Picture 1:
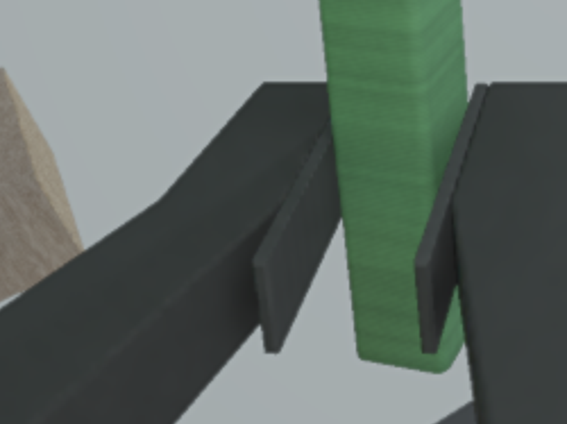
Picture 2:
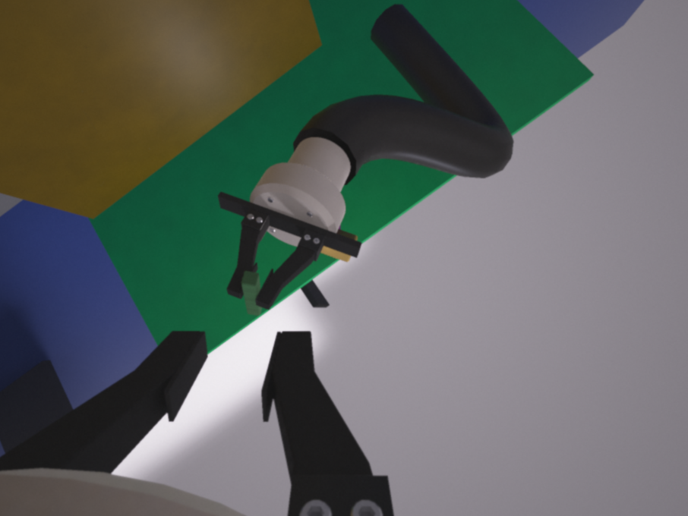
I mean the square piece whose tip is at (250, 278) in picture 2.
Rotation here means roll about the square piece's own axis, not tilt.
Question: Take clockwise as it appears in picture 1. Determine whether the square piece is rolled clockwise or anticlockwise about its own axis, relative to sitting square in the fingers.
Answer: Clockwise

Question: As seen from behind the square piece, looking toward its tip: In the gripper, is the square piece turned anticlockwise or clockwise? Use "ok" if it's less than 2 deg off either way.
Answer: Clockwise

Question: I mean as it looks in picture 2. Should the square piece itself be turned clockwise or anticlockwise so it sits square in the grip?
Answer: Clockwise

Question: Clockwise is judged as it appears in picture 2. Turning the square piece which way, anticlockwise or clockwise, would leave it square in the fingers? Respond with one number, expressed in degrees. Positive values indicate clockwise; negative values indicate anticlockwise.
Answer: +13
